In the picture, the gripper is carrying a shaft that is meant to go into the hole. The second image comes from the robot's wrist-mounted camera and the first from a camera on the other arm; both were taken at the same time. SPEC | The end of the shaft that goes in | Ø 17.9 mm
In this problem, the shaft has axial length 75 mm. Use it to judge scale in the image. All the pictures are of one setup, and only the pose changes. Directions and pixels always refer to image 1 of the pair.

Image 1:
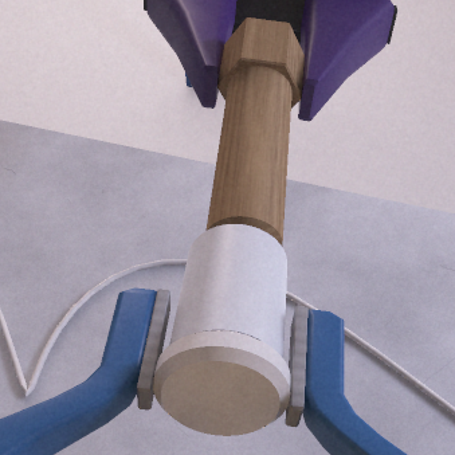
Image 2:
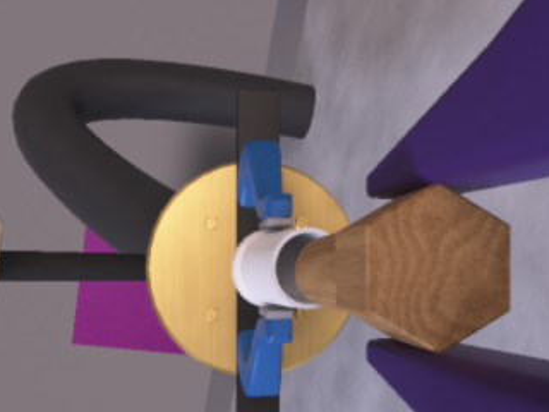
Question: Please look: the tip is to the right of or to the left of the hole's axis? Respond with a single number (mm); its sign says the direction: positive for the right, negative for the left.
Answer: +0.8

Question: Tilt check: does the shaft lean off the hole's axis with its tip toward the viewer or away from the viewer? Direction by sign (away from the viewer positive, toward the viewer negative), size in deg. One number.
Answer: +11

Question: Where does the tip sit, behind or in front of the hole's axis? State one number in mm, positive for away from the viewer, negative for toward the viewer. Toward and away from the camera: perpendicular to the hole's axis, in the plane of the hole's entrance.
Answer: +2.2
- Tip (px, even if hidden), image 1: (243, 248)
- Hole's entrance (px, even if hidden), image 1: (237, 263)

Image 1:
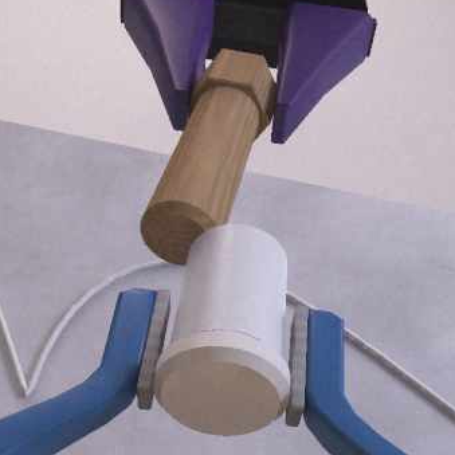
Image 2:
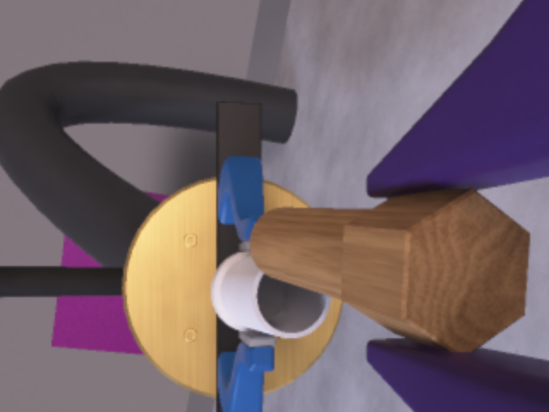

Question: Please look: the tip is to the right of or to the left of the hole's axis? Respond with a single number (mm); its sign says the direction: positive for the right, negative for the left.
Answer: -13.5

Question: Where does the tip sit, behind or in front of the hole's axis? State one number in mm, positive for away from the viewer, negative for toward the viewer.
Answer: -2.6

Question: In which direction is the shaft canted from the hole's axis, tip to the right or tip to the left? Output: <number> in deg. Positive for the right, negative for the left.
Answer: -6
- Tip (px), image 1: (177, 240)
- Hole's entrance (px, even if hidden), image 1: (237, 263)
